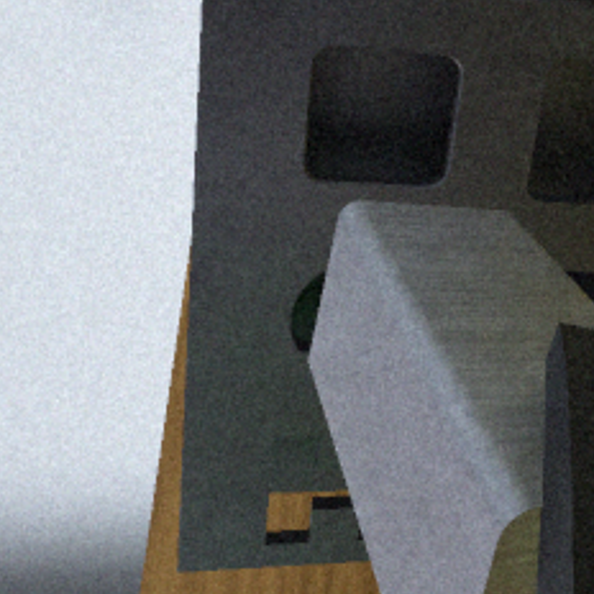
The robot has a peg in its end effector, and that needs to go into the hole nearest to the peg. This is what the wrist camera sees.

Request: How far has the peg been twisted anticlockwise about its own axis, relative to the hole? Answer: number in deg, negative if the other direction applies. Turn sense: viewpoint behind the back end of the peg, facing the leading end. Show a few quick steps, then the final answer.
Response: Across its leading end, its midline runs from (323, 289) to (498, 292)
Matched to the hole, that would run from (321, 298) to (500, 284)
So it's rolled about 6° clockwise
Answer: -6
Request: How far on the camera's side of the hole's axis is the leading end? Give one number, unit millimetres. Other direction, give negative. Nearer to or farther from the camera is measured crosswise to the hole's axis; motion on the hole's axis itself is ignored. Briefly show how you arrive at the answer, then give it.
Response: Leading end at (414, 291), hole at (383, 120)
Gap along the axis ≈ 78.0 mm
Pushed straight in, it lands at (384, 124)
Its miss has a component of 4.9 px further from the camera
Scale that way ≈ 3.46 px/mm
Offset = 4.9 / 3.46 = 1.4 mm
Answer: -1.4
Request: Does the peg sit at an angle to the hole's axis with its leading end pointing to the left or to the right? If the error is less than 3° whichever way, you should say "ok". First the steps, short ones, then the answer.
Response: Leading end at (414, 291)
50 mm back along its center line: (524, 481)
If it were straight, that would be at (455, 511)
The difference has a component of 74.4 px to the right
At about 7.76 px/mm, that's 74.4 / 7.76 = 9.6 mm
Its back end leans asin(9.6 / 50) = 11° that way, so its leading end points to the left
Answer: Left
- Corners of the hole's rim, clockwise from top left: (316, 45), (463, 58), (444, 187), (304, 180)
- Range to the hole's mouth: 22.9 cm
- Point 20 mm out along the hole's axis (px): (389, 151)
